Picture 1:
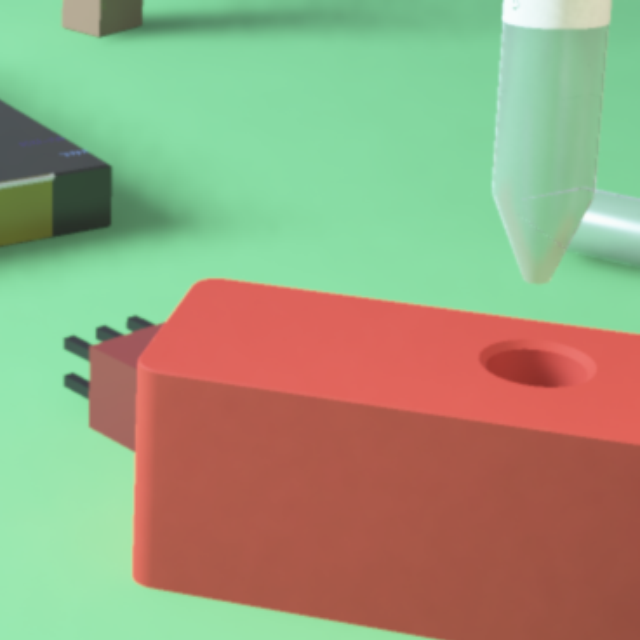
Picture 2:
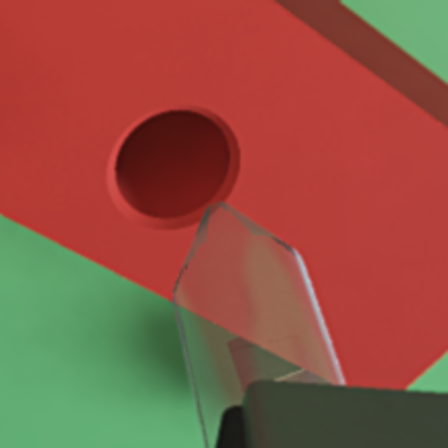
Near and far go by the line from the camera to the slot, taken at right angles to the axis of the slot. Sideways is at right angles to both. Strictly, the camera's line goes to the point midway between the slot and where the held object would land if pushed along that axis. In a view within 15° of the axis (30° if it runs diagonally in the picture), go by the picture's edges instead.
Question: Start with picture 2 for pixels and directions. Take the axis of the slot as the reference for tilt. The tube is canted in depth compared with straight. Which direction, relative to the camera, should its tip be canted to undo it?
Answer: Away from the camera
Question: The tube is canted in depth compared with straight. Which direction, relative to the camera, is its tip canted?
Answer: Toward the camera
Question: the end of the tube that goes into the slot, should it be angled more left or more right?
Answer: left
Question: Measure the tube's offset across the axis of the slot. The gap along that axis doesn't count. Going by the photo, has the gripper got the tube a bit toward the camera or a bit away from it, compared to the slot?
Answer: A bit toward the camera, 1 mm.
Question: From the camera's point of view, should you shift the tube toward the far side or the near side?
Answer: The far side
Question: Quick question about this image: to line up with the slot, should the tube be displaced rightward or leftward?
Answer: It should be displaced leftward.
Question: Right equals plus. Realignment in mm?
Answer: -4 mm
